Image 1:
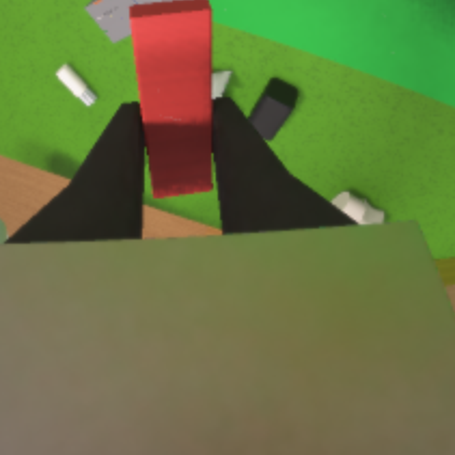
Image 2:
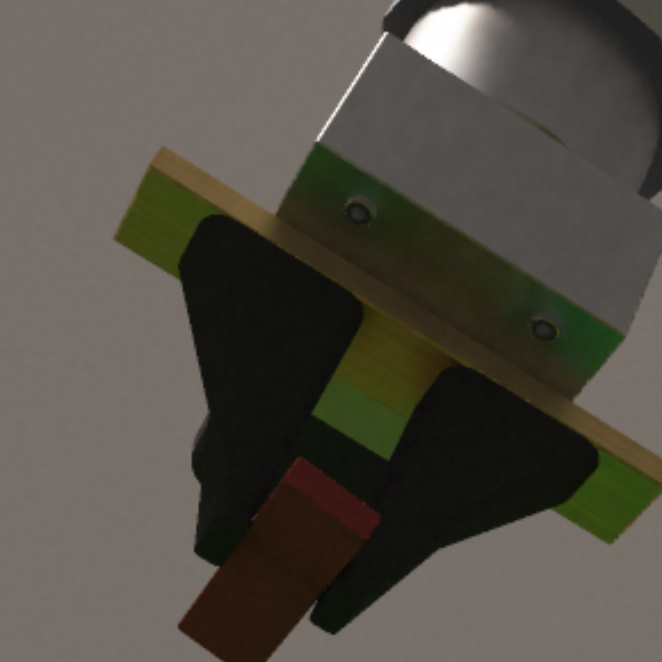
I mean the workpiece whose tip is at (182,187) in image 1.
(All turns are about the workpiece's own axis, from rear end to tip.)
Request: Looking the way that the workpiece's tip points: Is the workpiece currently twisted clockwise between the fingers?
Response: no
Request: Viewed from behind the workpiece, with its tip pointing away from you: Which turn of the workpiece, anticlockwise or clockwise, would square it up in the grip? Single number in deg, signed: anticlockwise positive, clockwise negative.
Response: -6
